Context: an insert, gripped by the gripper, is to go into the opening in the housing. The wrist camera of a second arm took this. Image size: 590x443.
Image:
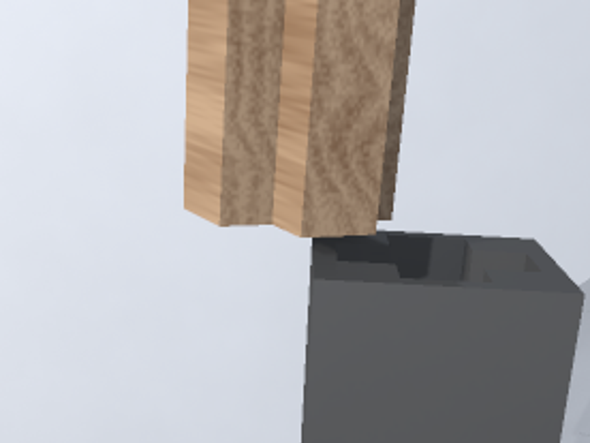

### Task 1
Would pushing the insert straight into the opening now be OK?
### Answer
Not yet. Roll the insert 30 deg clockwise, as seen from its back end. Move the insert 16.5 mm to the right and 3.5 mm toward the viewer. Then guide it straight in.
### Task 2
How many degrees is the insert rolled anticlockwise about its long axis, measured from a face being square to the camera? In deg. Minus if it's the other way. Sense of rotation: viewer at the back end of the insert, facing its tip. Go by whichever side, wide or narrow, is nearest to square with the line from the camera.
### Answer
30
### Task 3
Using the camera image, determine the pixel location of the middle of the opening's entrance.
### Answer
[435, 256]
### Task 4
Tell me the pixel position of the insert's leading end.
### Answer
[289, 214]
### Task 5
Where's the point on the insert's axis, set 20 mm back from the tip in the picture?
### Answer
[302, 17]
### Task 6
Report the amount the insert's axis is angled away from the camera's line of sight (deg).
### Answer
79 deg
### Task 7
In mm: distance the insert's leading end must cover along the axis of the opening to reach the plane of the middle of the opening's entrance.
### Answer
2.9 mm
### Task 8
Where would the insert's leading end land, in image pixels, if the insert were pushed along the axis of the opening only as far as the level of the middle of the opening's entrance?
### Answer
[287, 240]
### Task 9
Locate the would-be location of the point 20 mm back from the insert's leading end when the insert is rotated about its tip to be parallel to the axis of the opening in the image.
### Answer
[297, 16]
